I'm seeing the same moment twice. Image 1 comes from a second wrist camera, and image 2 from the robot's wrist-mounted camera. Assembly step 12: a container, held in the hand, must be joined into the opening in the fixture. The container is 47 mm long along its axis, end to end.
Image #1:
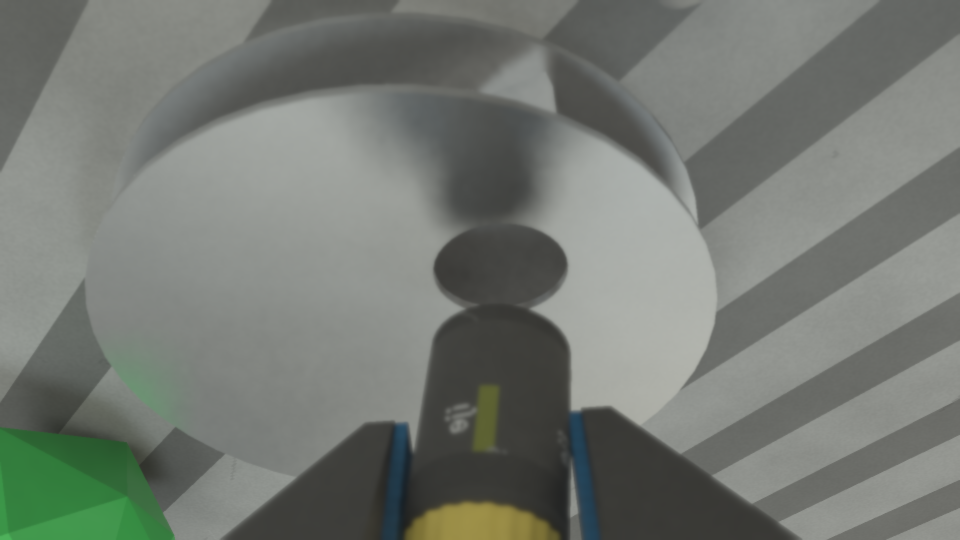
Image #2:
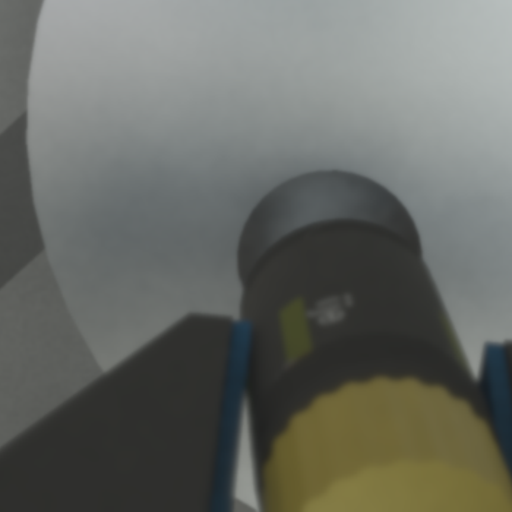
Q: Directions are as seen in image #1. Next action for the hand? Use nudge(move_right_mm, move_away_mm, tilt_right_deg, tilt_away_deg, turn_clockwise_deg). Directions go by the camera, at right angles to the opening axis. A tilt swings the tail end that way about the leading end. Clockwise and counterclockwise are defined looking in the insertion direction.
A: nudge(0.5, 0.1, 6, 7, 0)
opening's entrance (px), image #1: [500, 271]
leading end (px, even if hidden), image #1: [501, 344]
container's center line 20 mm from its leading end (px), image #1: [492, 452]
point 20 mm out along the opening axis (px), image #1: [506, 372]
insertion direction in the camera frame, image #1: [-0.03, -0.74, 0.67]
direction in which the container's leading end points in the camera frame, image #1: [0.08, -0.66, 0.75]
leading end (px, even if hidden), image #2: [336, 302]
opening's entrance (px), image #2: [329, 260]
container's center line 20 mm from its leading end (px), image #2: [360, 396]
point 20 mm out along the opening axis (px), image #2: [333, 316]
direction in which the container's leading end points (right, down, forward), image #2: [-0.12, -0.30, 0.95]
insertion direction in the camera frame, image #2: [-0.03, -0.18, 0.98]
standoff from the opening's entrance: 14.9 mm
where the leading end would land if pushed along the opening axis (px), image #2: [333, 262]
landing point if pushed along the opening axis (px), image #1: [497, 270]
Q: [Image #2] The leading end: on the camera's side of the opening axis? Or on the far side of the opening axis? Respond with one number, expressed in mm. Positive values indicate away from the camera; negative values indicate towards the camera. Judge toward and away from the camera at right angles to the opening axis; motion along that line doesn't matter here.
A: 0.2
